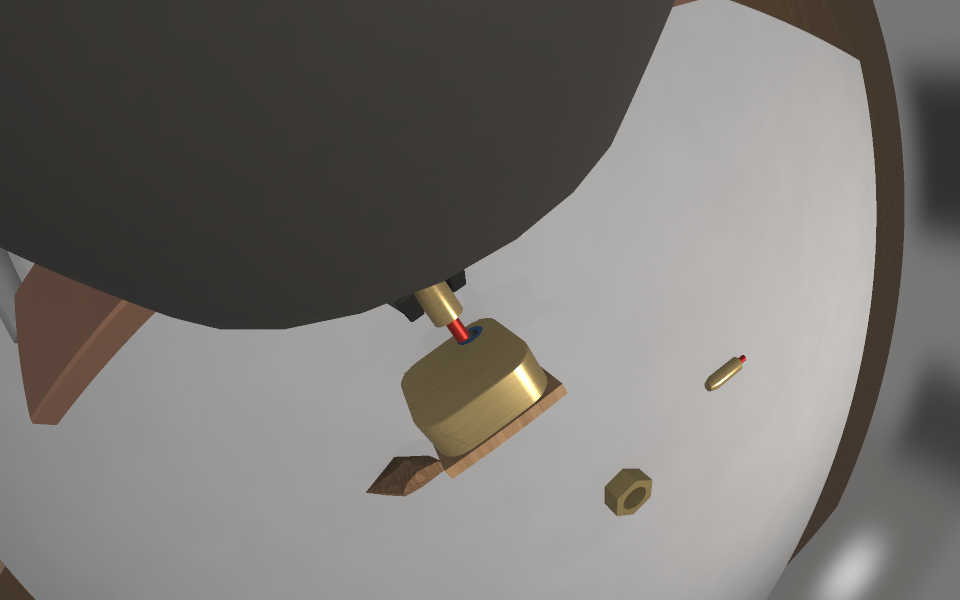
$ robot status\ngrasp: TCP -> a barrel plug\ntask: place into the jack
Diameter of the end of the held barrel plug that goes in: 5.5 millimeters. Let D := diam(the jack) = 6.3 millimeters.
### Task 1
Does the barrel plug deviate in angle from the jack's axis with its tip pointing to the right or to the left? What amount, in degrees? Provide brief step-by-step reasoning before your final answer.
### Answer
Tip at (464,339)
20 mm back along its center line: (435,297)
If it were straight, that would be at (435,297)
The difference has a component of 0.1 px to the left
At about 2.77 px/mm, that's 0.1 / 2.77 = 0.0 mm
Its tail end leans asin(0.0 / 20) = 0° that way
Final answer: 0°
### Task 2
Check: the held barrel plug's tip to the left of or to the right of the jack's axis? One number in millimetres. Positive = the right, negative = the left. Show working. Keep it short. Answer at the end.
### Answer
Tip at (464,339), jack at (469,335)
Gap along the axis ≈ 0.2 mm
Pushed straight in, it lands at (464,339)
Its miss has a component of 6.9 px to the left
Scale that way ≈ 2.63 px/mm
Offset = 6.9 / 2.63 = 2.6 mm
Final answer: -2.6
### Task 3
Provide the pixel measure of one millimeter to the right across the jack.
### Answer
2.6
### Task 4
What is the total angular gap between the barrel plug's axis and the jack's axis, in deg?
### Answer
0°
